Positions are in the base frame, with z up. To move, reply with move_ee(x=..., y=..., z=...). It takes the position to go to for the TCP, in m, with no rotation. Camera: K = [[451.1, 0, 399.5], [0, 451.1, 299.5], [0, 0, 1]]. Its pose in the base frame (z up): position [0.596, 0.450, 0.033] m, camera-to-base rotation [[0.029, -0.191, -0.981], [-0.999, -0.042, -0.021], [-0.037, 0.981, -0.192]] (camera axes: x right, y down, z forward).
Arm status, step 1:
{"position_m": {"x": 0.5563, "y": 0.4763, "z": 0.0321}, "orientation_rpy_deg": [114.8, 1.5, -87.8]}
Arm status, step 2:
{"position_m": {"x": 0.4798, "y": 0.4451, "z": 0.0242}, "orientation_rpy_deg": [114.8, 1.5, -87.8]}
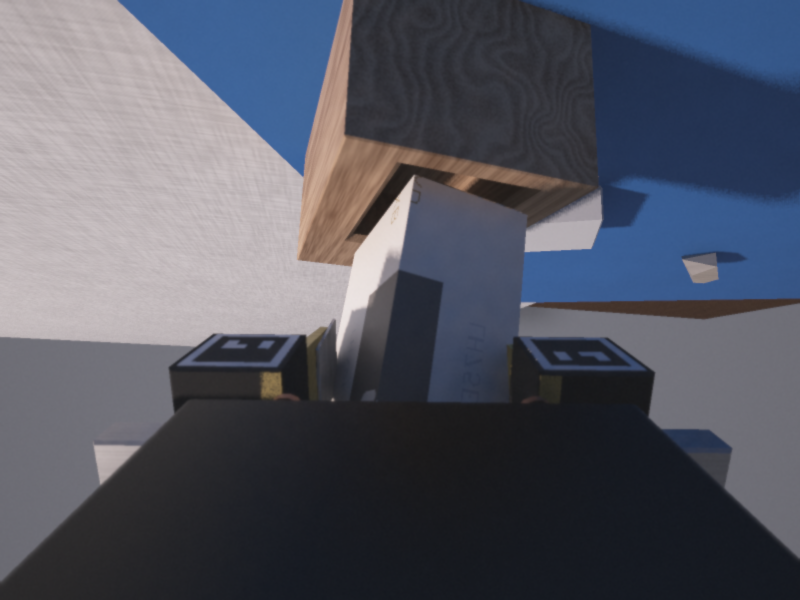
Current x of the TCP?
0.4798

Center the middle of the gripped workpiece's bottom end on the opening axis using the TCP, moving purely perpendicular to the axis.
move_ee(x=0.4795, y=0.4458, z=0.0242)

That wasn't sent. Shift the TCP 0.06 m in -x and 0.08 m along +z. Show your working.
Now at {"x": 0.4798, "y": 0.4451, "z": 0.0242}
Move by {"x": -0.0600, "y": 0.0000, "z": 0.0800}
x: 0.4798 - 0.0600 = 0.4198
y: 0.4451 + 0.0000 = 0.4451
z: 0.0242 + 0.0800 = 0.1042
=> move_ee(x=0.4198, y=0.4451, z=0.1042)

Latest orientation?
[114.8, 1.5, -87.8]
